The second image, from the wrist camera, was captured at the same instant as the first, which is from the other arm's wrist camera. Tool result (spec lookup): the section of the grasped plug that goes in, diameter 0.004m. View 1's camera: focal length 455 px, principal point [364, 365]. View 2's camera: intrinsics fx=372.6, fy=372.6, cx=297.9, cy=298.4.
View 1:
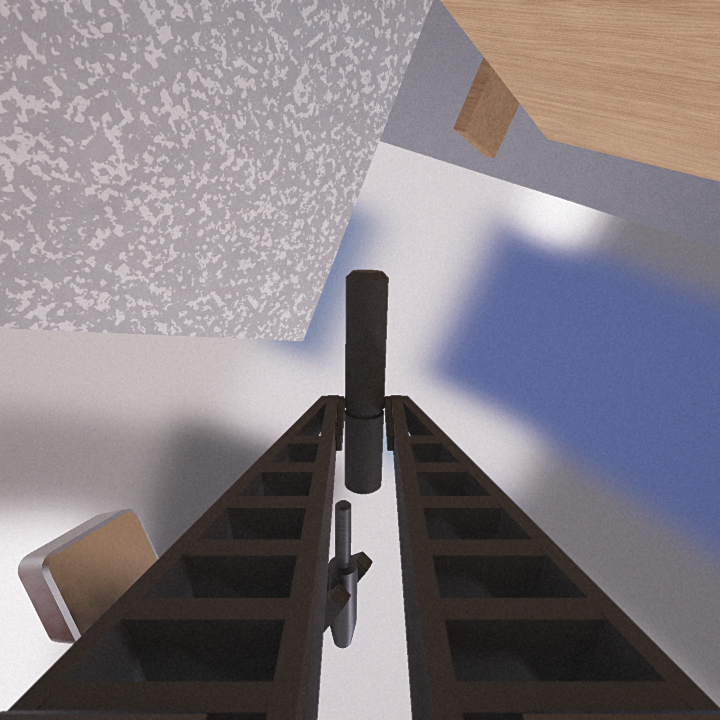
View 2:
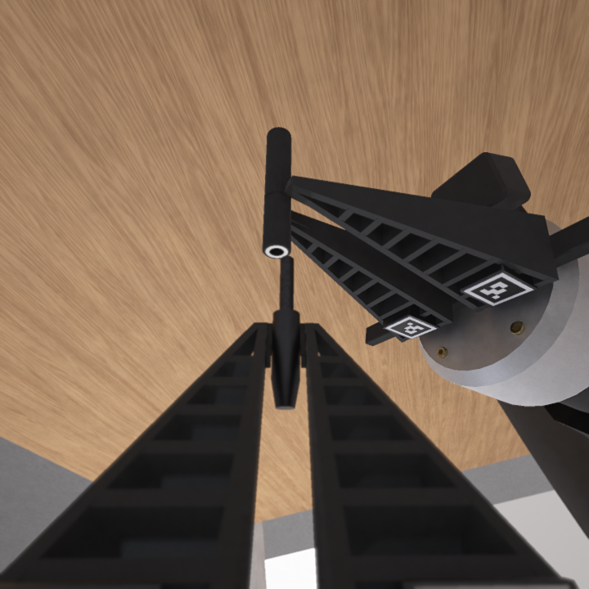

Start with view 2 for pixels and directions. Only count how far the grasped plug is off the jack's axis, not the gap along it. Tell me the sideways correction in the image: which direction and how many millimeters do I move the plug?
Left, 3.1 mm

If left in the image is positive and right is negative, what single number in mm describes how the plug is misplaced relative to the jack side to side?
-3.1 mm

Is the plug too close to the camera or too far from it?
Too close
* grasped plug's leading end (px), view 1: [343, 503]
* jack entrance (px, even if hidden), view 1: [362, 484]
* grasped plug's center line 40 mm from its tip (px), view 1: [342, 632]
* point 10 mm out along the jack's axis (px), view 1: [362, 520]
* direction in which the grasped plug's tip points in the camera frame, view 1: [0.02, -0.95, -0.31]
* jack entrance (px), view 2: [276, 251]
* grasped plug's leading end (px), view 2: [287, 257]
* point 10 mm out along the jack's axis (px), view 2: [276, 280]
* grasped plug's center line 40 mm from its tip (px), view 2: [285, 396]
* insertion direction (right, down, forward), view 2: [-0.01, -0.90, 0.43]
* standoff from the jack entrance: 4.3 mm
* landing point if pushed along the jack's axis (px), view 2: [287, 245]
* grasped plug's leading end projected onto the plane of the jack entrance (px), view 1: [343, 487]
